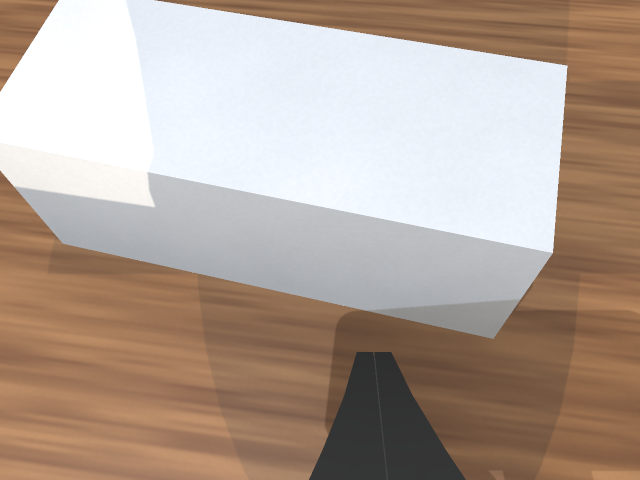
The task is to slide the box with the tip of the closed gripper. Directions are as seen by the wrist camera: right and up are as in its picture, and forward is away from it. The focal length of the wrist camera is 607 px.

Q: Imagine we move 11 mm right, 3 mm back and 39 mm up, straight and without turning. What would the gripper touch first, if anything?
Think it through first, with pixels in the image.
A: Path of the gripper's tip: [372, 374] to [434, 159]
Height above the table: 6 mm to 27 mm
After 13 mm, a finger hits the box at [406, 284].
Answer: The box
